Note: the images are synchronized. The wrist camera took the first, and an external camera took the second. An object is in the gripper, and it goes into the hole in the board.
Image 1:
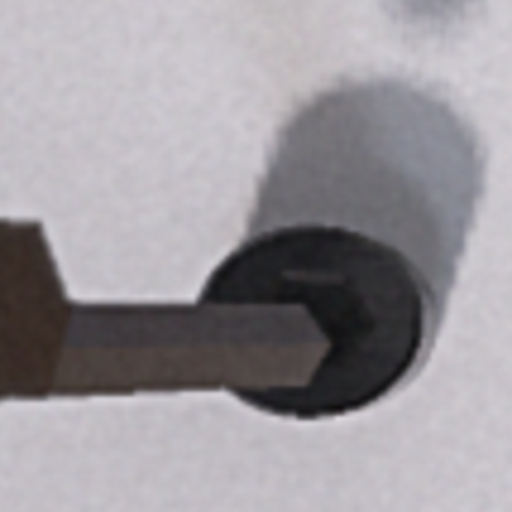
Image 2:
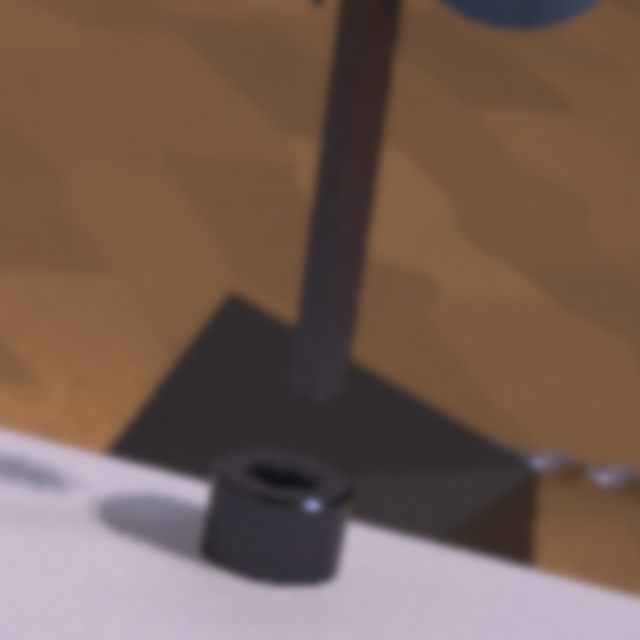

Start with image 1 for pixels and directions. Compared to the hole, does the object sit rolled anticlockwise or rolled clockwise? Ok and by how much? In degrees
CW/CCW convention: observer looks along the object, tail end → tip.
Anticlockwise, 7°

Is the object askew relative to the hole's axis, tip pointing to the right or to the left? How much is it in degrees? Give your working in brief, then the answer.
Tip at (281, 346)
20 mm back along its center line: (53, 350)
If it were straight, that would be at (193, 346)
The difference has a component of 143.3 px to the left
At about 29.15 px/mm, that's 143.3 / 29.15 = 4.9 mm
Its tail end leans asin(4.9 / 20) = 14° that way, so its tip points to the right
Final answer: Right, 14°

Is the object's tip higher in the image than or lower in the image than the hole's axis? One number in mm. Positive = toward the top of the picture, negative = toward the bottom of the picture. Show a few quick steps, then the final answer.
Tip at (281, 346), hole at (309, 321)
Gap along the axis ≈ 7.4 mm
Pushed straight in, it lands at (307, 346)
Its miss has a component of 24.3 px toward the bottom of the picture
Scale that way ≈ 18.98 px/mm
Offset = 24.3 / 18.98 = 1.3 mm
Final answer: -1.3

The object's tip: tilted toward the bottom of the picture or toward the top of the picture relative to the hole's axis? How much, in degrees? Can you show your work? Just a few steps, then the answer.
Tip at (281, 346)
20 mm back along its center line: (53, 350)
If it were straight, that would be at (193, 346)
The difference has a component of 3.8 px toward the bottom of the picture
At about 23.91 px/mm, that's 3.8 / 23.91 = 0.2 mm
Its tail end leans asin(0.2 / 20) = 1° that way, so its tip points toward the top of the picture
Final answer: Up, 1°

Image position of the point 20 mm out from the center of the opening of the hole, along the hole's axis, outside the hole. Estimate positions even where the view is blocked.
(232, 318)

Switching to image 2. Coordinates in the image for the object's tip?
(317, 385)

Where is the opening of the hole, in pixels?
(284, 475)

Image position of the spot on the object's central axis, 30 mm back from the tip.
(369, 15)

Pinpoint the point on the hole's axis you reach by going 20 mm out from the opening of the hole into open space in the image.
(329, 214)

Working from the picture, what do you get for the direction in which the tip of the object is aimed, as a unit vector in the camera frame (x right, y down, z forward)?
[-0.03, 0.84, 0.55]

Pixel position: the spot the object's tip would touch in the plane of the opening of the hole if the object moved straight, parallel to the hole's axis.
(300, 479)
